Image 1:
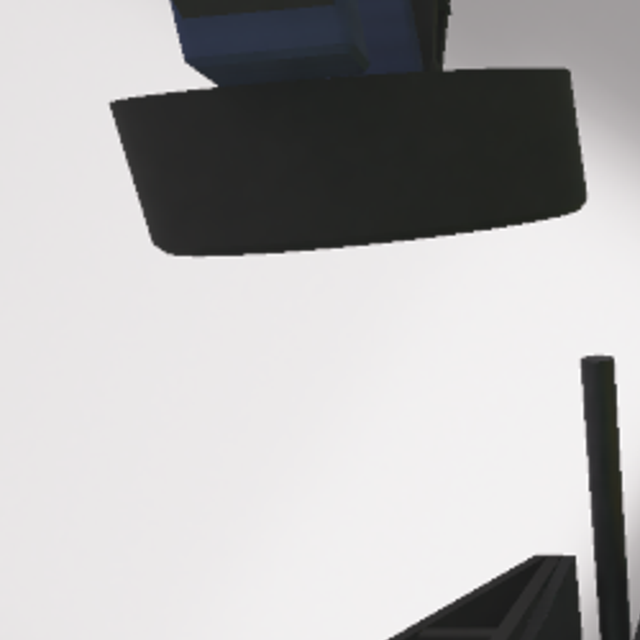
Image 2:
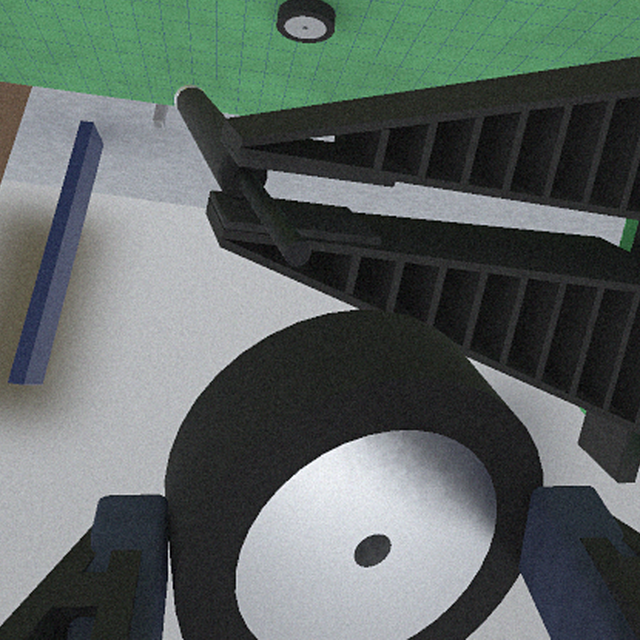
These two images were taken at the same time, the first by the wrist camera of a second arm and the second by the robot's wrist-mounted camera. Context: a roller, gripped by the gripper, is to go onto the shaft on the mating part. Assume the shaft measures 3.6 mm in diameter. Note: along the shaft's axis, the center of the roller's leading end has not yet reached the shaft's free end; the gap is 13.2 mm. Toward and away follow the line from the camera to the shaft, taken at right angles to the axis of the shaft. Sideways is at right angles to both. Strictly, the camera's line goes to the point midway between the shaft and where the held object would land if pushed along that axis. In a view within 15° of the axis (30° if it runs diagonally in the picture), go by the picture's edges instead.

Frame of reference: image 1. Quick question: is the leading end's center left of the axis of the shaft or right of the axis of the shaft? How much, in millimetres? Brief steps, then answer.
Leading end at (382, 227), shaft at (597, 358)
Gap along the axis ≈ 13.2 mm
Pushed straight on, it lands at (402, 366)
Its miss has a component of 195.0 px left
Scale that way ≈ 10.01 px/mm
Offset = 195.0 / 10.01 = 19.5 mm
Final answer: 19.5 mm left

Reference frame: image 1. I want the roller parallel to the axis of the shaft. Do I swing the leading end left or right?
Left
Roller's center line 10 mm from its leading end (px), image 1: (357, 111)
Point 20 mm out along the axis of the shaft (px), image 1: (583, 148)
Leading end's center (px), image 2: (331, 454)
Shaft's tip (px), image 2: (297, 253)
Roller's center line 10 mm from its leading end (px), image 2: (364, 532)
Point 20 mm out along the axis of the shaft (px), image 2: (354, 334)
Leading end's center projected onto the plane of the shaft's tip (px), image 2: (299, 385)
